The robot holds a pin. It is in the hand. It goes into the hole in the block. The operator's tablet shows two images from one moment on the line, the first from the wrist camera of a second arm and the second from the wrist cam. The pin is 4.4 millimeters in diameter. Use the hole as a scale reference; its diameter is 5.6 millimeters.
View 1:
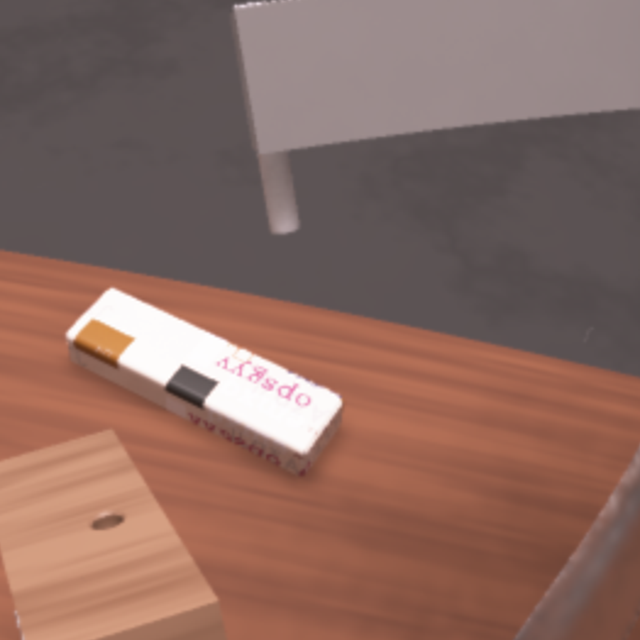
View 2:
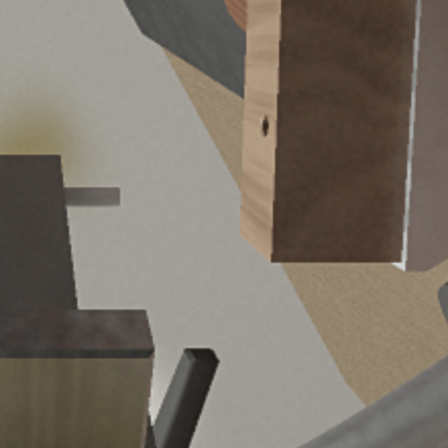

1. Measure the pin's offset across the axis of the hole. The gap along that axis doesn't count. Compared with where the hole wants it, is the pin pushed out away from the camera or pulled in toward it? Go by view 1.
Pulled in
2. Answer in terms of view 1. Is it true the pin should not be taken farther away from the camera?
No
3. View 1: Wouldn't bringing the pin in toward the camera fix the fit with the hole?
No
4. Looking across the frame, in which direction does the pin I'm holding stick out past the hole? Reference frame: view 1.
To the right.
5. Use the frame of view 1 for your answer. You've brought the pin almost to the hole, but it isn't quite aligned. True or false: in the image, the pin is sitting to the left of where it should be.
False
